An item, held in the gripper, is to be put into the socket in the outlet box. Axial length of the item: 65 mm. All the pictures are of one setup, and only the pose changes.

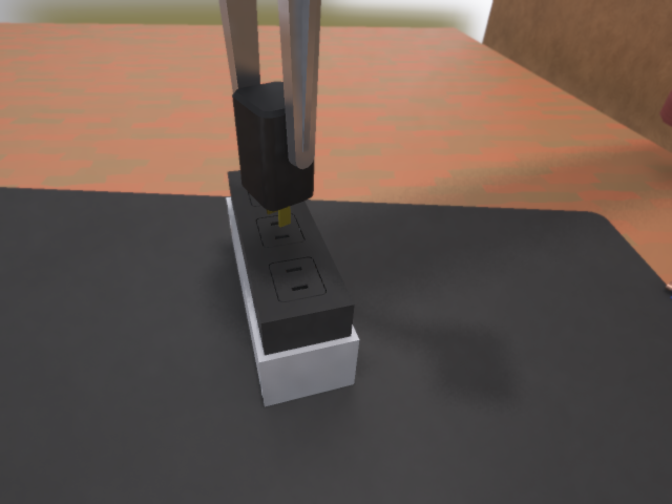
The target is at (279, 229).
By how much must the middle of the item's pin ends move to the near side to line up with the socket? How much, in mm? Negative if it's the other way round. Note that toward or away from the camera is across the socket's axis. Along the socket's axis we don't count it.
0
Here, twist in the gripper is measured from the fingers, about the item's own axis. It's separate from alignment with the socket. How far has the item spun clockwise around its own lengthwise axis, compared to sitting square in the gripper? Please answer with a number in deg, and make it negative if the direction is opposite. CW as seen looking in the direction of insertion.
+7
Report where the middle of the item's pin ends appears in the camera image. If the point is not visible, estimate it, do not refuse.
(278, 218)
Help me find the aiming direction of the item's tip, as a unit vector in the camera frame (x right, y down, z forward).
[-0.04, 0.75, 0.66]

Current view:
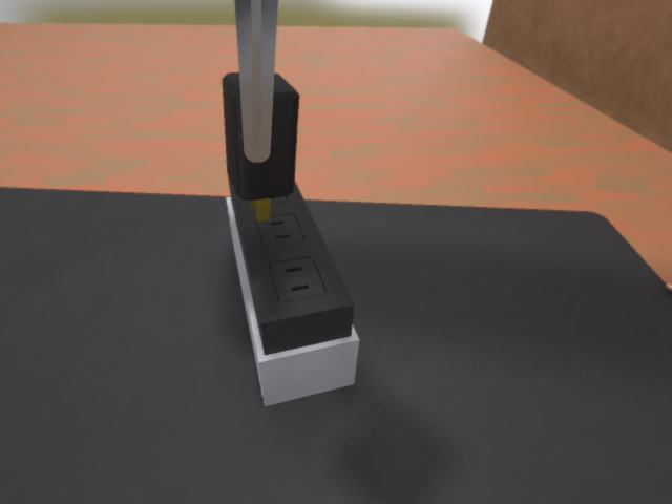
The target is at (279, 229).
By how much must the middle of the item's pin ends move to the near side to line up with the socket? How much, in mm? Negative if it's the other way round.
-1
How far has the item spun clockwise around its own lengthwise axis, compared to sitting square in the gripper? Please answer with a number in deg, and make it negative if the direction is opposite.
-17
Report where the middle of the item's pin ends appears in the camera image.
(259, 213)
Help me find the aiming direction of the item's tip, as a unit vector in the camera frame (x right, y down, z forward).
[-0.10, 0.79, 0.61]

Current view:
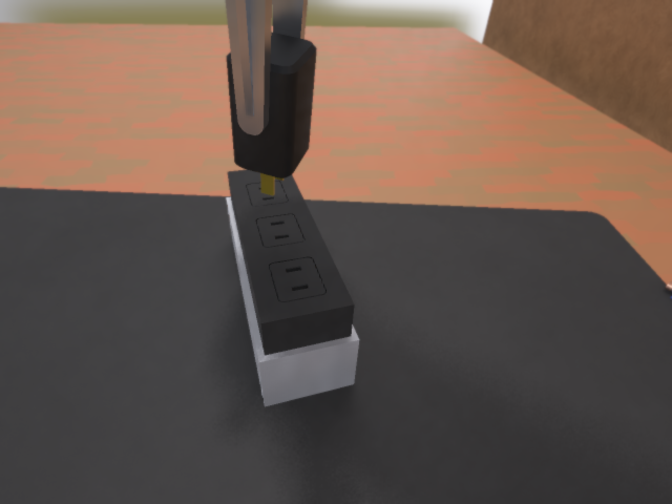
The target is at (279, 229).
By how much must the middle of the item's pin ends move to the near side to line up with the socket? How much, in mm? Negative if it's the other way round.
-2
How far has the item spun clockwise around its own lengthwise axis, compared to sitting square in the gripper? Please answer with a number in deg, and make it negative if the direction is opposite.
0
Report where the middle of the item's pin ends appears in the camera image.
(272, 186)
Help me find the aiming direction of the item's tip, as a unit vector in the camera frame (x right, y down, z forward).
[-0.10, 0.68, 0.72]

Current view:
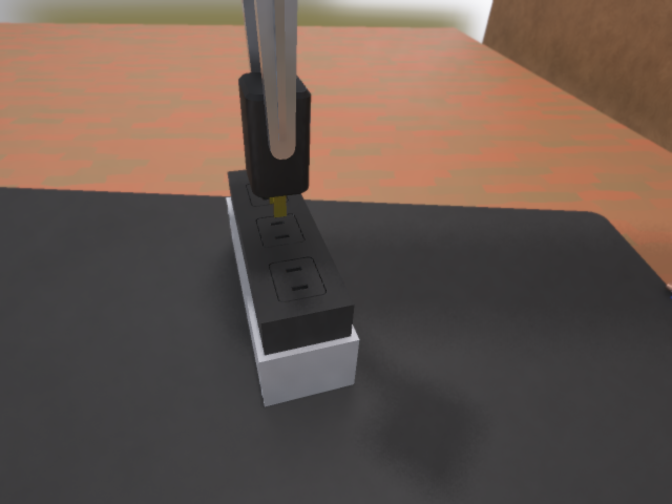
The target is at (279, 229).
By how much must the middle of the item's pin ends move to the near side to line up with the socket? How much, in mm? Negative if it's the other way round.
+3
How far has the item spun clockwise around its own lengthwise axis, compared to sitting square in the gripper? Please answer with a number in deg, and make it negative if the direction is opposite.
0
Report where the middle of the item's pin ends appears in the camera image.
(277, 209)
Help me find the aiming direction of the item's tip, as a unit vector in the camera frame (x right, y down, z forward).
[-0.05, 0.77, 0.64]

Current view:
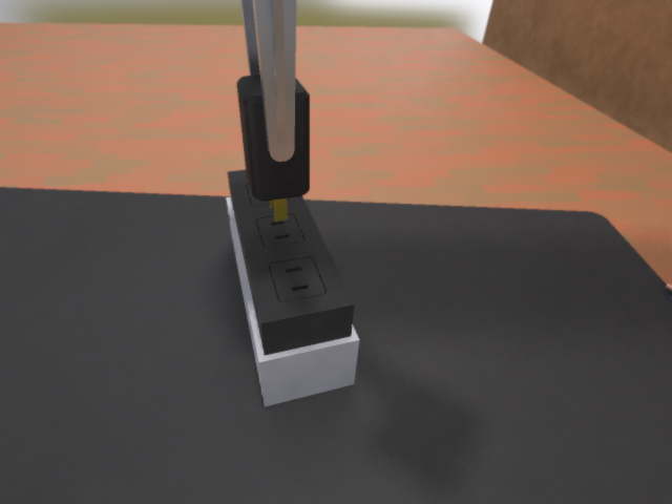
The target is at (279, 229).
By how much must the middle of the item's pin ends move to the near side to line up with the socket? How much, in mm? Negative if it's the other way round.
0
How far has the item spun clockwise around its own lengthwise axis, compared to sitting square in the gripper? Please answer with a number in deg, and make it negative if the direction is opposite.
0
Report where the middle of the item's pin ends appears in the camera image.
(278, 213)
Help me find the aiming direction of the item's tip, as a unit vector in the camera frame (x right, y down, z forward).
[-0.03, 0.78, 0.62]

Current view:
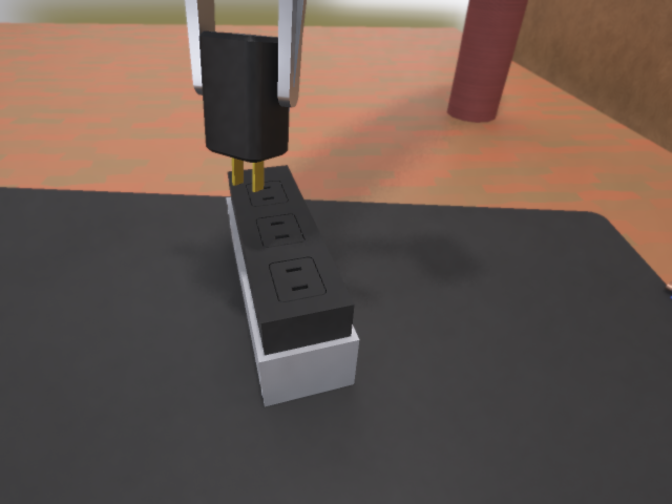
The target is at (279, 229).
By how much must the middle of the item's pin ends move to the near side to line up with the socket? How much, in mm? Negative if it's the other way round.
-4
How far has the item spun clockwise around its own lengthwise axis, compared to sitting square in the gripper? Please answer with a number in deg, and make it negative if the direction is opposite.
+14
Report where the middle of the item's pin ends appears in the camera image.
(248, 187)
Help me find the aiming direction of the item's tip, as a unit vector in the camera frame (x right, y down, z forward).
[-0.08, 0.88, 0.47]

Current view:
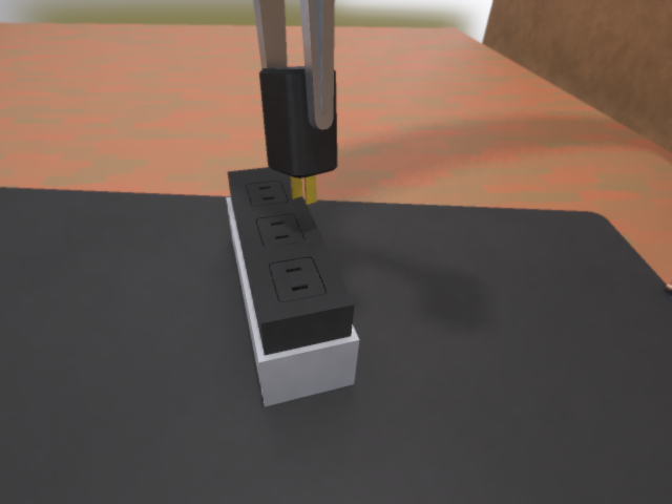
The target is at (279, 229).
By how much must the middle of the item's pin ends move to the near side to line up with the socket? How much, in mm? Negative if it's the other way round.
+9
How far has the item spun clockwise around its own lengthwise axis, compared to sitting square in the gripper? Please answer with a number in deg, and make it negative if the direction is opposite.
0
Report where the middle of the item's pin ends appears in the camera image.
(304, 200)
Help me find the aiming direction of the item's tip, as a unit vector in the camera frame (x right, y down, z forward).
[0.03, 0.90, 0.44]

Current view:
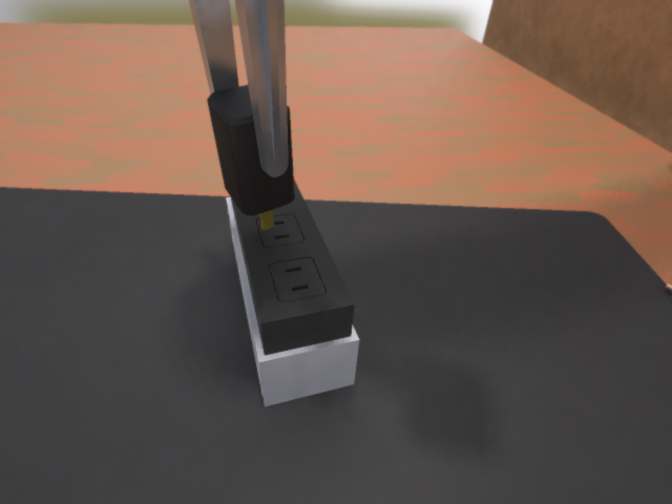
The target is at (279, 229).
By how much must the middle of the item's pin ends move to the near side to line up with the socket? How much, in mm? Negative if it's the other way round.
-1
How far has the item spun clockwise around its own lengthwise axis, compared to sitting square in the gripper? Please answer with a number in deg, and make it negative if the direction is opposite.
+7
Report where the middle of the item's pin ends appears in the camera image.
(263, 221)
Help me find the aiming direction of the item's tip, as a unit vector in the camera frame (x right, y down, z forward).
[-0.01, 0.72, 0.70]
